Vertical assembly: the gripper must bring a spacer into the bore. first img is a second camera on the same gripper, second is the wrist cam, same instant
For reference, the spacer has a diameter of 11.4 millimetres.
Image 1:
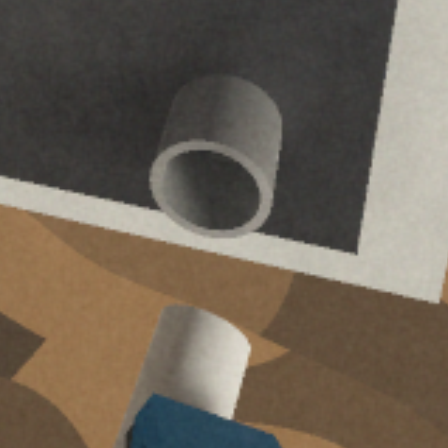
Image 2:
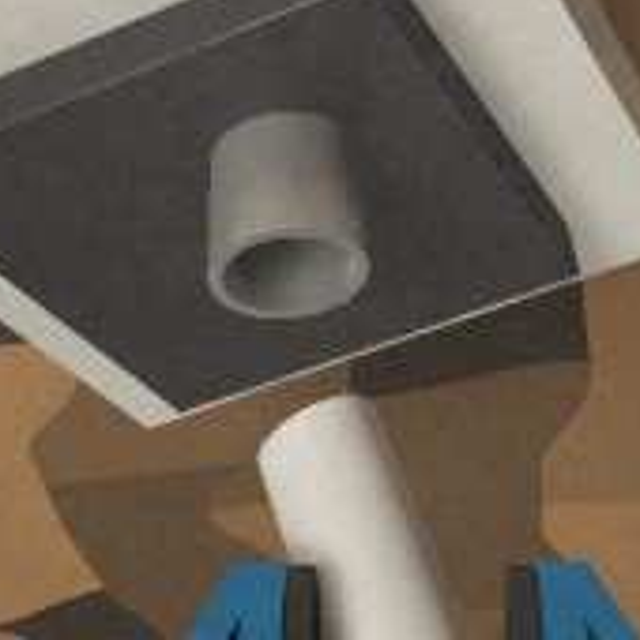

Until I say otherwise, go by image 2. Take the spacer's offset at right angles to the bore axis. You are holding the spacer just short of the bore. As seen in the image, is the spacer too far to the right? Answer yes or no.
Yes
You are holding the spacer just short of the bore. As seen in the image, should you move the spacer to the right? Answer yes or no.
No
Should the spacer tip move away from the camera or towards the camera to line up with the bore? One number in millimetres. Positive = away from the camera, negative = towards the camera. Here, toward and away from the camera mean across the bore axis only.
4.2
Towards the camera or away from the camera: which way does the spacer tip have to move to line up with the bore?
away
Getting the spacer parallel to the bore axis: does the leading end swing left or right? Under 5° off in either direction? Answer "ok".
right
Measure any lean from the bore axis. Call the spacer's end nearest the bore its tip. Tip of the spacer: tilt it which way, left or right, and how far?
18° to the right
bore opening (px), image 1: (209, 190)
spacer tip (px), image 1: (205, 331)
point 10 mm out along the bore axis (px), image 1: (196, 248)
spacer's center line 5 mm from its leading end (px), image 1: (191, 374)
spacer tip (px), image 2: (317, 434)
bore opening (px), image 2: (289, 275)
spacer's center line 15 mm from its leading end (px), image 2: (381, 609)
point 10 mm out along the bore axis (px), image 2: (292, 368)
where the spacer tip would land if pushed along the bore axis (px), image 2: (307, 251)
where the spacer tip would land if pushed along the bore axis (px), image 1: (228, 215)
